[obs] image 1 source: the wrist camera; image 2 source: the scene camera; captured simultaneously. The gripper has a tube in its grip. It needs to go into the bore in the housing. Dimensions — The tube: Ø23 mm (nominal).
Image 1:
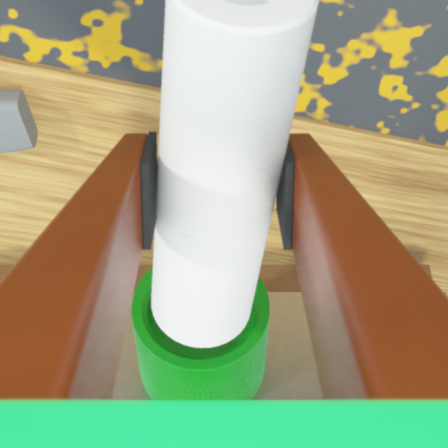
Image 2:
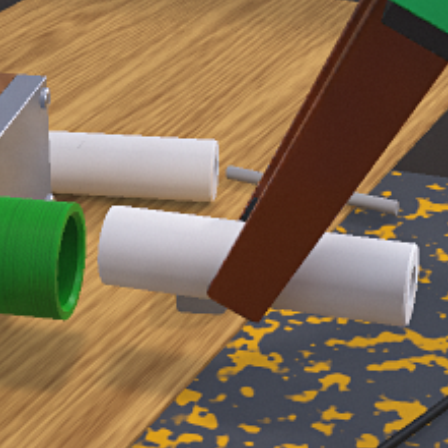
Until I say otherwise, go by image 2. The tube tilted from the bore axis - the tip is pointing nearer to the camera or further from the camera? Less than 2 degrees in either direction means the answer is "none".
Further

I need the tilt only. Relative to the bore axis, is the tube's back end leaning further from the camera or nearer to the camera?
Nearer

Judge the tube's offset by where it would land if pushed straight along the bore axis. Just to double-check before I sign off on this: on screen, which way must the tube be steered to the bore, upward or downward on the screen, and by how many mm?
Downward, 6 mm

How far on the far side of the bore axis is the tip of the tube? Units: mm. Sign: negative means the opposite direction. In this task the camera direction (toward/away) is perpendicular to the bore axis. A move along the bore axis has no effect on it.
-4

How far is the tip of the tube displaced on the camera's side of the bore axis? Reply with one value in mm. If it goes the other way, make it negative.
4

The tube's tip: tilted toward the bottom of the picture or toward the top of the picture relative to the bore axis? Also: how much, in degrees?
2 degrees up

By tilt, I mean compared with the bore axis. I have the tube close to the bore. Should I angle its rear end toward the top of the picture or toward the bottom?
Top
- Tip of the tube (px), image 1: (201, 302)
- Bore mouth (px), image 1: (200, 305)
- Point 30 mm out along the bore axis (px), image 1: (198, 230)
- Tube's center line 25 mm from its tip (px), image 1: (210, 236)
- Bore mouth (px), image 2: (71, 261)
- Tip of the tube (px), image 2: (111, 244)
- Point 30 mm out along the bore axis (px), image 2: (171, 271)
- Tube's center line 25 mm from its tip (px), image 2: (194, 256)
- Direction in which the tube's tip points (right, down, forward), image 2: [-0.96, -0.12, 0.25]
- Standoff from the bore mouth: 12 mm
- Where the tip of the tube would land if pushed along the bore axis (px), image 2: (69, 240)
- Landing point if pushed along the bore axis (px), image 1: (202, 330)
